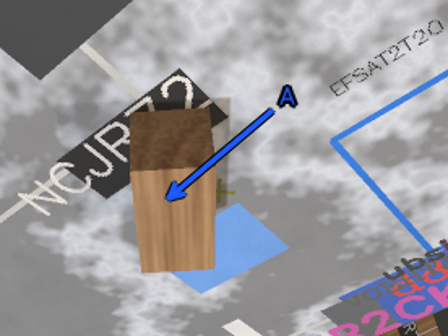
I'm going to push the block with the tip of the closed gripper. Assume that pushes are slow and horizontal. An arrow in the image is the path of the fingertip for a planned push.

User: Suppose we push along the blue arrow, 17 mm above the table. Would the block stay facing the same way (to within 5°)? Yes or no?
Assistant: No
